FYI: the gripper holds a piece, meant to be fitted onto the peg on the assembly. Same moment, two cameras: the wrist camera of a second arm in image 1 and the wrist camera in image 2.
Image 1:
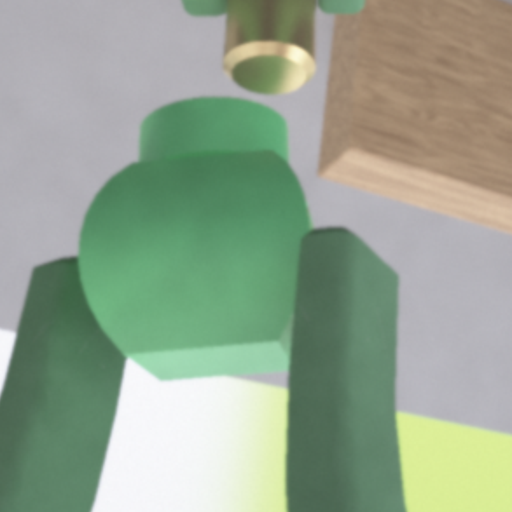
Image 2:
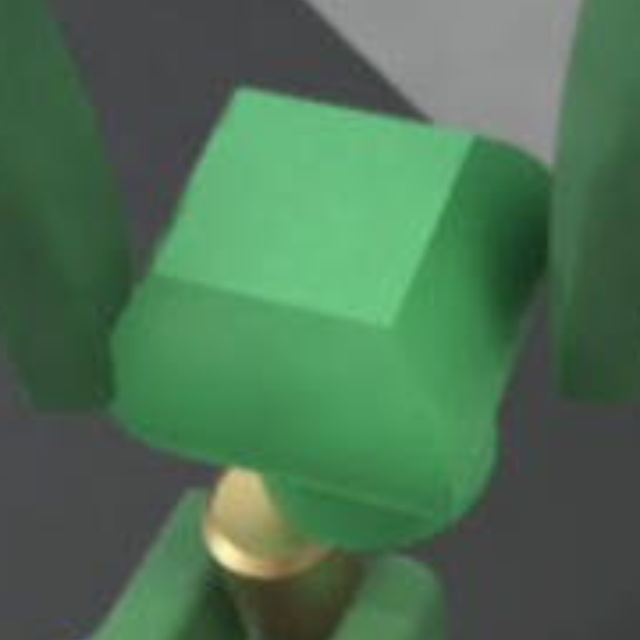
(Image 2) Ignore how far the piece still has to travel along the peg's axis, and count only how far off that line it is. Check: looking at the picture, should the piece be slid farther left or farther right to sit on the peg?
Farther left
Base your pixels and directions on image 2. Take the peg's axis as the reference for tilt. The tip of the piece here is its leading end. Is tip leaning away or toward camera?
toward
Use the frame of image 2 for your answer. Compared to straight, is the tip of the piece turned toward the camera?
Yes
